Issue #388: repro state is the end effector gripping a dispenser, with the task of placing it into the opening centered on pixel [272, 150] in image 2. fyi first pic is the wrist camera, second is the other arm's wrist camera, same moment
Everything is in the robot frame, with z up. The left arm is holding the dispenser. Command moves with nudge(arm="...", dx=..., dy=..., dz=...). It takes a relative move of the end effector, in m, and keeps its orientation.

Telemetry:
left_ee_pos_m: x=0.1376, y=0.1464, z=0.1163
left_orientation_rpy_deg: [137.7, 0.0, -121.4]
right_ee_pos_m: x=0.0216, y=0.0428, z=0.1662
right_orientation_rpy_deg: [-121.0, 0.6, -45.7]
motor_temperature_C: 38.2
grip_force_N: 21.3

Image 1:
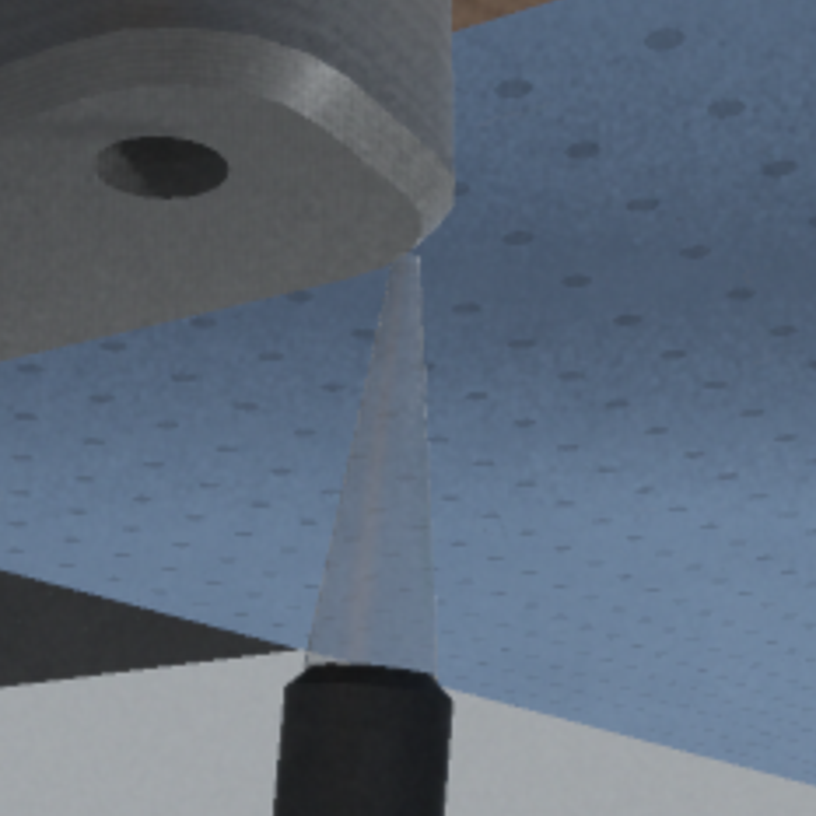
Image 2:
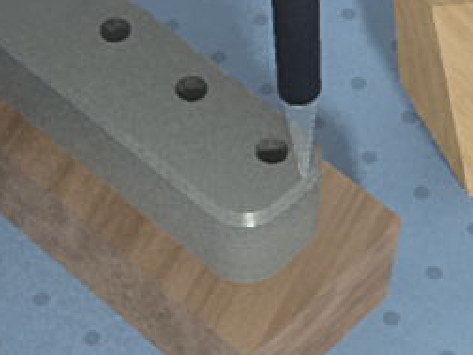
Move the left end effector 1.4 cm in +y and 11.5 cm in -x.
nudge(arm="left", dx=-0.1150, dy=0.0140, dz=0.0000)

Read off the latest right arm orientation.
[-121.0, 0.6, -45.7]
